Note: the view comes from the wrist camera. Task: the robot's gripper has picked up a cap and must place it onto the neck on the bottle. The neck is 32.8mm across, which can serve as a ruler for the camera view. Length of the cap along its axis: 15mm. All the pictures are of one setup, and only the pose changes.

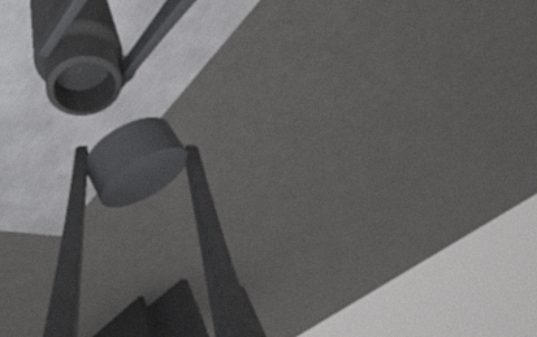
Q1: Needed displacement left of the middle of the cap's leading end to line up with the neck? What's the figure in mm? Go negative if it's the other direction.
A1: 11.7
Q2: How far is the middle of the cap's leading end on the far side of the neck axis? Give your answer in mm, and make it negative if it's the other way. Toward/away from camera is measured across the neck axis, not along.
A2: 6.4
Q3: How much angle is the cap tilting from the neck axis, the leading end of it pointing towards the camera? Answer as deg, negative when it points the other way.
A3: 13.7
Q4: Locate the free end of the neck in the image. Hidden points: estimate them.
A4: (84, 88)
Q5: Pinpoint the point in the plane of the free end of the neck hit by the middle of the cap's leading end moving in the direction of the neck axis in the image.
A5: (113, 93)

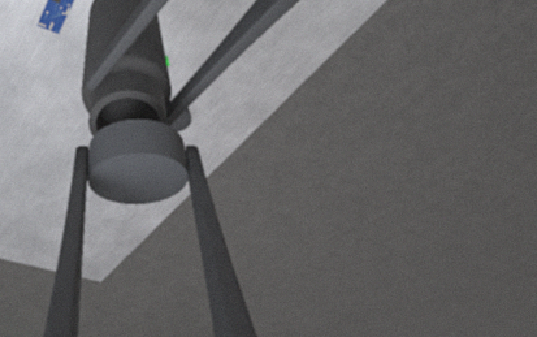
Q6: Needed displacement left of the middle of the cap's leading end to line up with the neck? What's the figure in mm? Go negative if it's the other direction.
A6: 3.0
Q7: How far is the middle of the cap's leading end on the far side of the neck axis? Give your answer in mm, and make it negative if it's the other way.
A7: -0.6
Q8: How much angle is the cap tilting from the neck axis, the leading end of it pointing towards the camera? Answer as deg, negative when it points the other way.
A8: 14.6
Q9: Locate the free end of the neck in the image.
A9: (127, 124)
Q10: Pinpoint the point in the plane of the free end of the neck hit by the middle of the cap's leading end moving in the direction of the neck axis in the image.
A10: (134, 122)

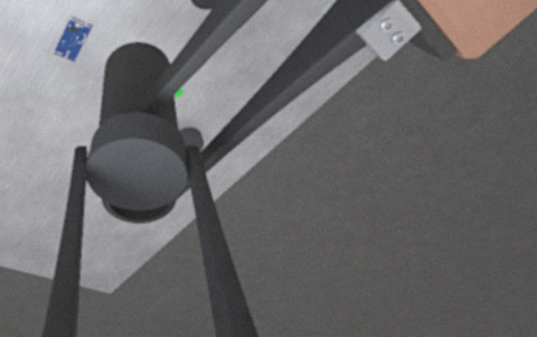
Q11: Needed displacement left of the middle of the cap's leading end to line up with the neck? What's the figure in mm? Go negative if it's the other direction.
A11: -0.1
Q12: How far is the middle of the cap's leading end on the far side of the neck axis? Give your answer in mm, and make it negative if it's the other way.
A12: -30.7
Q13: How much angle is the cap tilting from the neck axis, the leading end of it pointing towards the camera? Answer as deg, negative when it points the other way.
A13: 0.9
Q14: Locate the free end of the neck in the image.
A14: (139, 200)
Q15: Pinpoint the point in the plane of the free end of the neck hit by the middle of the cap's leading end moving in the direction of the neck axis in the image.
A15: (138, 146)

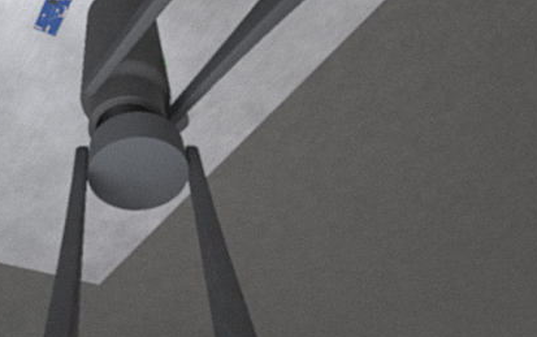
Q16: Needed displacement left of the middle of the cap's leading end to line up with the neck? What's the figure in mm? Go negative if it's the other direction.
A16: 2.9
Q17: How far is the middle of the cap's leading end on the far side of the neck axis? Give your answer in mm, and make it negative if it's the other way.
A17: -0.4
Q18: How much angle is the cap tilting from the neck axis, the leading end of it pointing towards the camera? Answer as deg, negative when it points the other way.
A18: 0.0
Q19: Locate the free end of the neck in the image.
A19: (127, 129)
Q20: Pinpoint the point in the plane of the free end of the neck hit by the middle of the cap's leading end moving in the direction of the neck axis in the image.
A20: (134, 128)

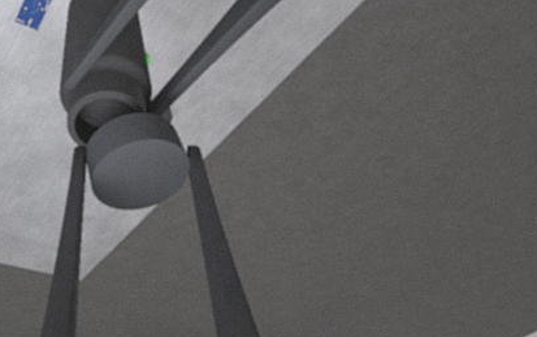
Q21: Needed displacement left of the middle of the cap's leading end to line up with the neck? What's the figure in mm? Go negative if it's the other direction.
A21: 9.3
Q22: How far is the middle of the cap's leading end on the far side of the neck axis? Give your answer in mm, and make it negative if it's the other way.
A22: 2.6
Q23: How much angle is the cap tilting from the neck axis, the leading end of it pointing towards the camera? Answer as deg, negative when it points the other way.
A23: 2.8
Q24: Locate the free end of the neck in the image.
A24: (107, 125)
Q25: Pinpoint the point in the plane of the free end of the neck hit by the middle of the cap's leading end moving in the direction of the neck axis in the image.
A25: (130, 128)

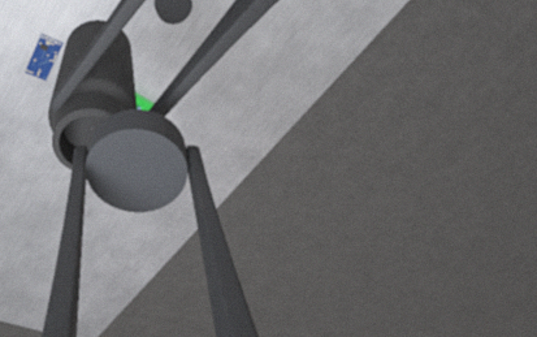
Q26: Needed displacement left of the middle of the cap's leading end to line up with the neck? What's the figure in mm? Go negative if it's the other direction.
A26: 18.9
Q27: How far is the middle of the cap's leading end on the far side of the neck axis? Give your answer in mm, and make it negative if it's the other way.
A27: -4.9
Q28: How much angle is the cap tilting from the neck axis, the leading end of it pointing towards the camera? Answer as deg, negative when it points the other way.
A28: 0.0
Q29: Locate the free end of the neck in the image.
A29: (91, 144)
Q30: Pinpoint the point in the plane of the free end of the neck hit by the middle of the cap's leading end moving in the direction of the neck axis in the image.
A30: (136, 134)

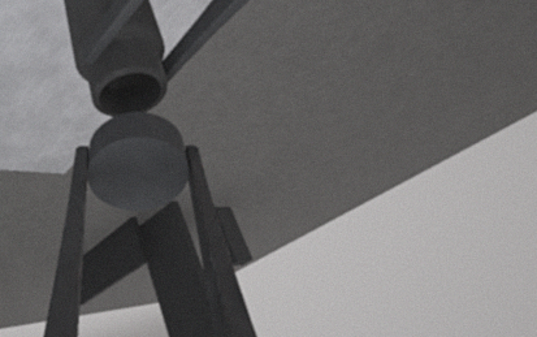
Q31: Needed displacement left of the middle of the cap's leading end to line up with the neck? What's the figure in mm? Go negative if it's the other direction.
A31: -3.1
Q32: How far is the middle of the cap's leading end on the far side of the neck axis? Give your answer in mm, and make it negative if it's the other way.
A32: 0.4
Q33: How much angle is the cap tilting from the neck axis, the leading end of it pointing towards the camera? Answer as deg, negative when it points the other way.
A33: -18.1
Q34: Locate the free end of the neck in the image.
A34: (130, 94)
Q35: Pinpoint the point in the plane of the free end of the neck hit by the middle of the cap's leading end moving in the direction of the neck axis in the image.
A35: (123, 97)

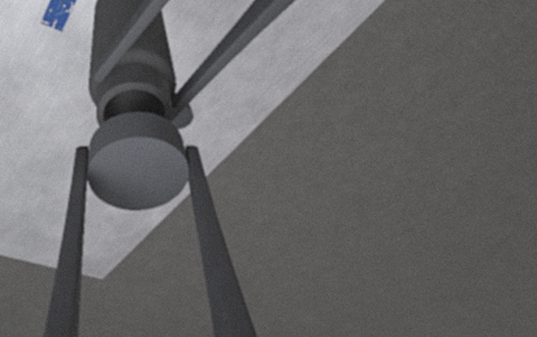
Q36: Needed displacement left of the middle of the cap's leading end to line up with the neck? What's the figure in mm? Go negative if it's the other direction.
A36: 0.0
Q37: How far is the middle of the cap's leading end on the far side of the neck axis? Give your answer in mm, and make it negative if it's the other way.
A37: 0.0
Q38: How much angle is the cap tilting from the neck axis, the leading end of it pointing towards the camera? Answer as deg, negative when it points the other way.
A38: 0.0
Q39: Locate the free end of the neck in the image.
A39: (134, 115)
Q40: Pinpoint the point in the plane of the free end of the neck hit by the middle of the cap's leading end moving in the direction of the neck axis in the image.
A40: (134, 115)
